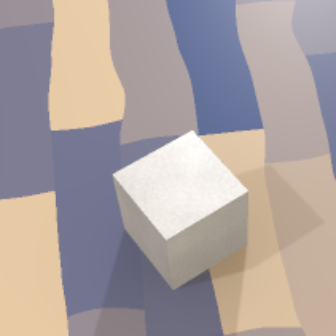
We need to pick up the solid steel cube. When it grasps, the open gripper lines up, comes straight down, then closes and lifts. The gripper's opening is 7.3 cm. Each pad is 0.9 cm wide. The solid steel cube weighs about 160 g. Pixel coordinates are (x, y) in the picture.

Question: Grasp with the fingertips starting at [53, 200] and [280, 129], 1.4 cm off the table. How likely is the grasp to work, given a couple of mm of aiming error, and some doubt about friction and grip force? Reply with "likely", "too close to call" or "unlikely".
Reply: too close to call
